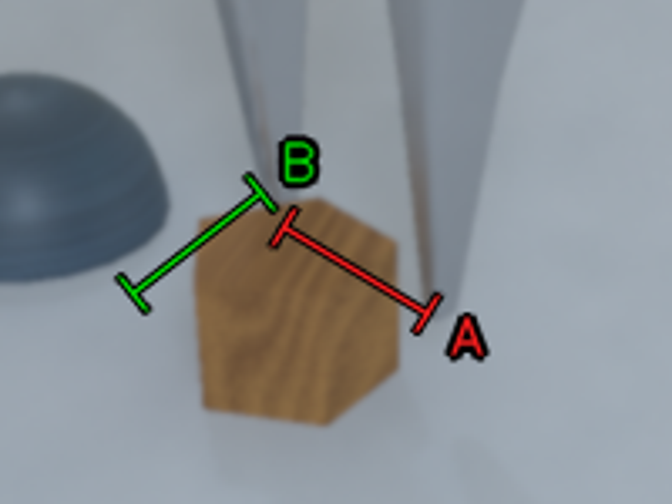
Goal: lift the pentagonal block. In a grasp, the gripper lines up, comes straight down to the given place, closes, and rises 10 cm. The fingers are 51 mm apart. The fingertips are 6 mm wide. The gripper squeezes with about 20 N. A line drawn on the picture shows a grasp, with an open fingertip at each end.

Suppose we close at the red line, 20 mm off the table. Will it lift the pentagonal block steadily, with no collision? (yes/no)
yes
